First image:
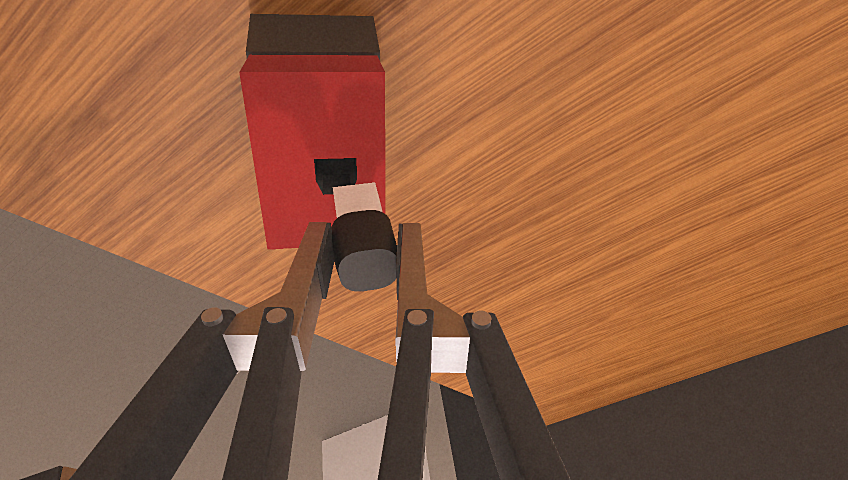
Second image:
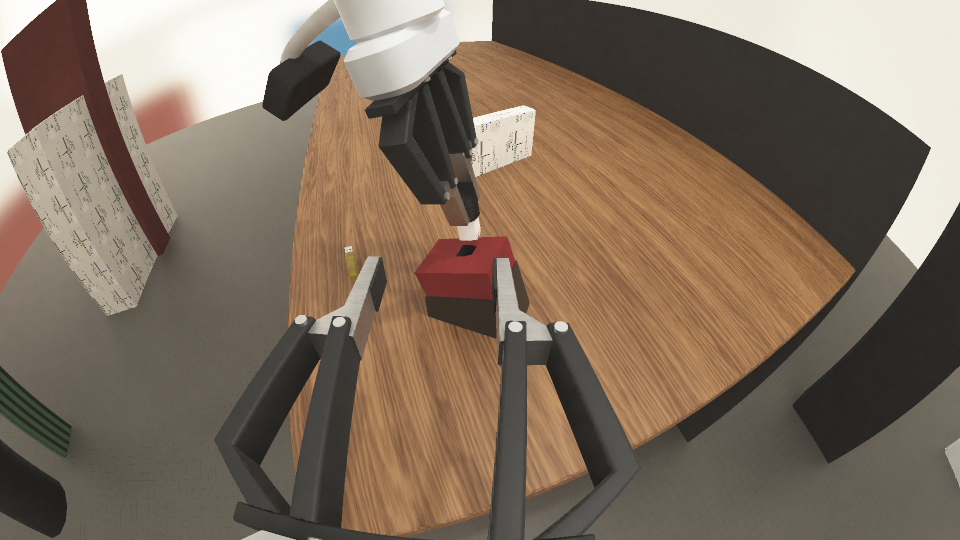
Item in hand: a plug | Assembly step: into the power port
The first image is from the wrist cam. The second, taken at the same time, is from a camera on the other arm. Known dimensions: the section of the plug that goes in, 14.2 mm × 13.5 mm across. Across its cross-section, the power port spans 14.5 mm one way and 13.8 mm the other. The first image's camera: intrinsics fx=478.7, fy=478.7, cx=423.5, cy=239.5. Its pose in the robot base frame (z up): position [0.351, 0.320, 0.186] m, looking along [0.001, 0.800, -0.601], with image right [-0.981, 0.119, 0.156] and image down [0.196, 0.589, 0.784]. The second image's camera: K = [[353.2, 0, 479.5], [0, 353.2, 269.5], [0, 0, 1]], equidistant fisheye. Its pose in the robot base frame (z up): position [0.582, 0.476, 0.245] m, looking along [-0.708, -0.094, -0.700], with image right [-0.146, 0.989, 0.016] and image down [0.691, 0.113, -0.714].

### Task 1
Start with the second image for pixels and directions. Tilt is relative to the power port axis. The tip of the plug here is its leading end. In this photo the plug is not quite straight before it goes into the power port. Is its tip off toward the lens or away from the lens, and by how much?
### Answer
Away from the lens, 3°

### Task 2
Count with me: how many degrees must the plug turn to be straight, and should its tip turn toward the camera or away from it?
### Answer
3 degrees, toward the camera.

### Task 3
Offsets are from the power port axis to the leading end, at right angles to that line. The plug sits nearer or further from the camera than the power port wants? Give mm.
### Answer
Further, 2 mm.

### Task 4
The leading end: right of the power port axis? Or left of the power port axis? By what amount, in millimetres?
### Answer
right, 7 mm

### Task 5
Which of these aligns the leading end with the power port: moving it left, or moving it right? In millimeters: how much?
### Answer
left, 7 mm

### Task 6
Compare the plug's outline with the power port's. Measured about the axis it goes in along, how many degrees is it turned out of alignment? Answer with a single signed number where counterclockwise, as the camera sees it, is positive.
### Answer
+4 degrees

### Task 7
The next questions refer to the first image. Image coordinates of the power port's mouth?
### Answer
(336, 176)

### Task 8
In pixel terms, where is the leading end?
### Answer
(355, 200)

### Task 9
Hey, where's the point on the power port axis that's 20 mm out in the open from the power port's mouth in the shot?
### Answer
(338, 202)

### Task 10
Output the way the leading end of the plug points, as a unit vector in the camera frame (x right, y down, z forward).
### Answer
[-0.22, -0.64, 0.73]

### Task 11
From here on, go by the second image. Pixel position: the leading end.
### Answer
(471, 235)

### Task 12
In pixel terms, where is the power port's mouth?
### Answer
(466, 250)

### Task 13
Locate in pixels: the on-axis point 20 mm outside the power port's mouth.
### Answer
(458, 229)

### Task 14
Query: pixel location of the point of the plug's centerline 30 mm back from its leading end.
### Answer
(464, 201)

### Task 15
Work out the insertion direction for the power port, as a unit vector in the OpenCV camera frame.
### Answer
[0.30, 0.76, 0.58]

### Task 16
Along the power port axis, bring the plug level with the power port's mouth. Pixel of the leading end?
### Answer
(474, 245)

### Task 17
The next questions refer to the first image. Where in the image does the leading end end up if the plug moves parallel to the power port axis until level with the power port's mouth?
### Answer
(354, 188)
